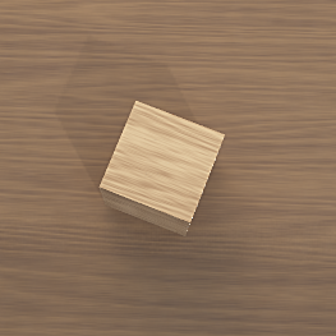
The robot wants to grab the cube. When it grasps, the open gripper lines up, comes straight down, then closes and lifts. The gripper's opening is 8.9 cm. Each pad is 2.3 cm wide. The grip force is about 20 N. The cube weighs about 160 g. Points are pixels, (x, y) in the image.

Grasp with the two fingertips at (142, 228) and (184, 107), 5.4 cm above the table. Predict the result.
It's held firmly, and lifts cleanly.
